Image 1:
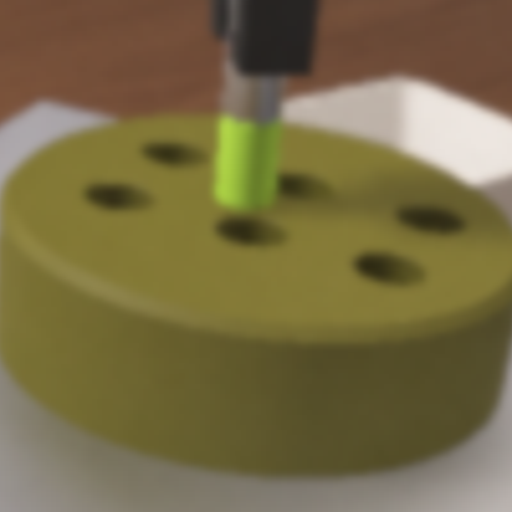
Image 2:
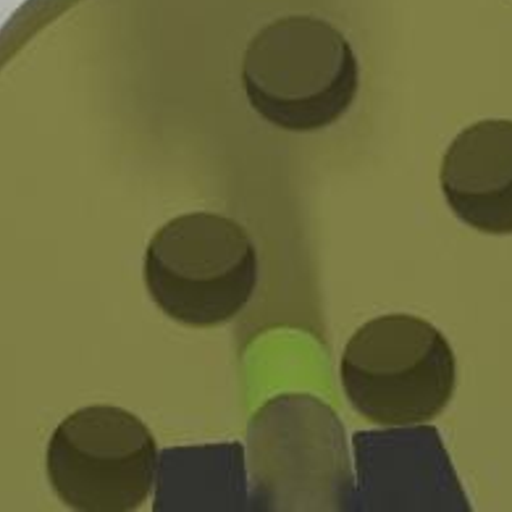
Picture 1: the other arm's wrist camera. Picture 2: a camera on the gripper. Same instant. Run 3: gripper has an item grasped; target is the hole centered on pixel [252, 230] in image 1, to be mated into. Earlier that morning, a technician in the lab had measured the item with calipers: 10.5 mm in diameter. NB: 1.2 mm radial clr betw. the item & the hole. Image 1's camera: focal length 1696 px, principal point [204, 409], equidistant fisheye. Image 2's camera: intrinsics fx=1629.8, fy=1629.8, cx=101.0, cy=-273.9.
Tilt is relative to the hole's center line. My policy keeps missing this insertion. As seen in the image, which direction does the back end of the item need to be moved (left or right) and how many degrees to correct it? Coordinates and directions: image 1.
Right, 2 degrees
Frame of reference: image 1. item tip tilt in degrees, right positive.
2
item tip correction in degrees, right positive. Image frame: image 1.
-2
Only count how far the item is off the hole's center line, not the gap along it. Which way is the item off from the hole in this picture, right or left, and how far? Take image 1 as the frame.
Left, 2.0 mm
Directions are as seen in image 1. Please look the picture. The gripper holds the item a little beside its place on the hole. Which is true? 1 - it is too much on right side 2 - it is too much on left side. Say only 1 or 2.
2
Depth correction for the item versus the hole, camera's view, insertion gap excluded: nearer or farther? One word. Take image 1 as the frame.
nearer
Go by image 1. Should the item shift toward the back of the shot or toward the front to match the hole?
Toward the front
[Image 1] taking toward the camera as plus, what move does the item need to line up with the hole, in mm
+12.6 mm
